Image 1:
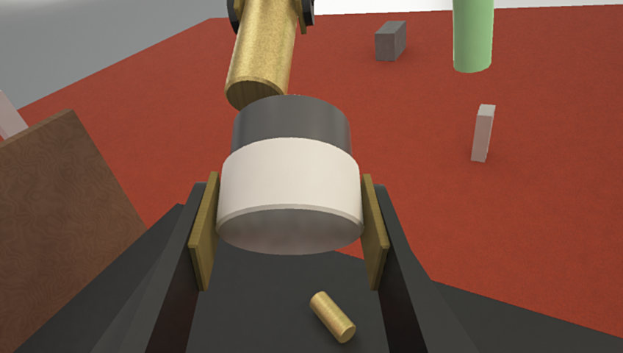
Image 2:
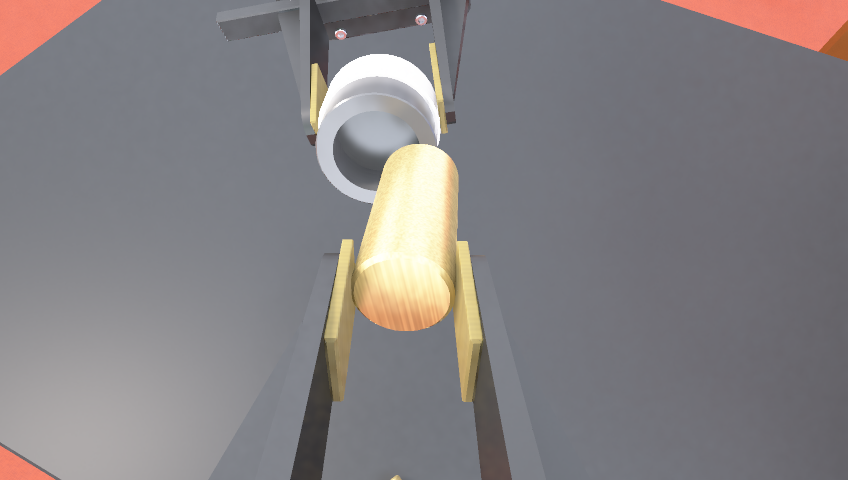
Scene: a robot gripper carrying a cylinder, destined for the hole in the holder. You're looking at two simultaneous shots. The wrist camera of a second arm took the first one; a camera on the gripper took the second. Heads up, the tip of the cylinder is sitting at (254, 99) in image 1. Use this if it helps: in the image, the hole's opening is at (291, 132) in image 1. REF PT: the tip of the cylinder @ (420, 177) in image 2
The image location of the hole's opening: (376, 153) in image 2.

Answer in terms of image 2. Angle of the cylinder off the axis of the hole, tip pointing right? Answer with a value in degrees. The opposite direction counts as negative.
+5
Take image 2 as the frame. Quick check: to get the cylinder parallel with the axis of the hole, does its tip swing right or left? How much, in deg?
5° left
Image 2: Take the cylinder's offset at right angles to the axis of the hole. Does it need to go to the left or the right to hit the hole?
left
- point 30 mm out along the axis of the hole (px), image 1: (292, 59)
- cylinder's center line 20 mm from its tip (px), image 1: (263, 54)
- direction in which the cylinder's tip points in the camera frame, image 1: [-0.08, 0.89, -0.45]
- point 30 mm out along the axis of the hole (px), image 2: (369, 209)
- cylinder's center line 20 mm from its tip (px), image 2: (414, 218)
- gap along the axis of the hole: 14 mm
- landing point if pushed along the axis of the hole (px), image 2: (419, 153)
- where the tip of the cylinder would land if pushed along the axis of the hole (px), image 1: (252, 135)
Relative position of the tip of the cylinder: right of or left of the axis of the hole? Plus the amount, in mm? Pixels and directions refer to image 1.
12 mm left
